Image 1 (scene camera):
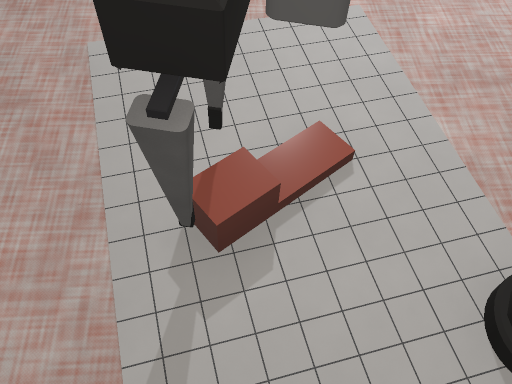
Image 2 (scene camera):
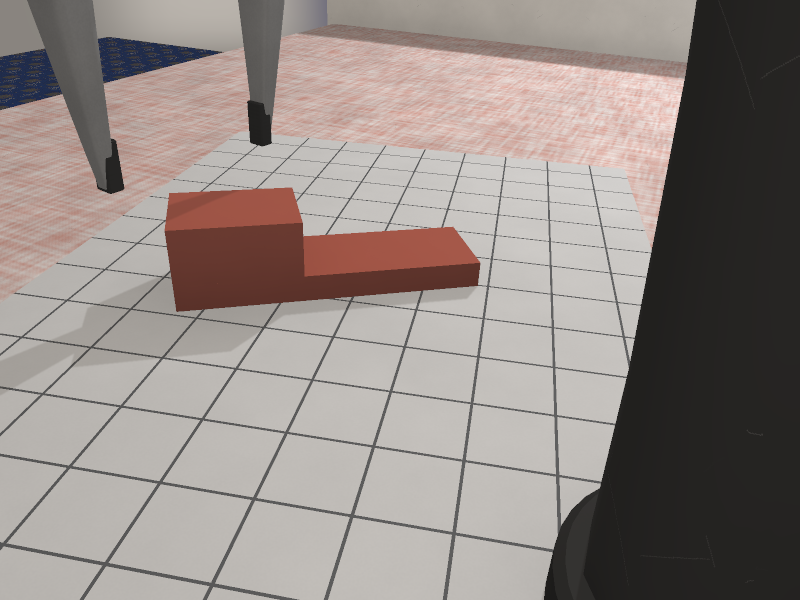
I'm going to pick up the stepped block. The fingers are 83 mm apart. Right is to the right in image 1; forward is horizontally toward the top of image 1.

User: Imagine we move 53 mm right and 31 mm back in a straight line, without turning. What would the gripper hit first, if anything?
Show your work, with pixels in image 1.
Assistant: Path of the gripper's tip: (202, 170) to (275, 206)
Height above the table: 62 mm to 62 mm
Nothing is in the way.
Answer: Nothing
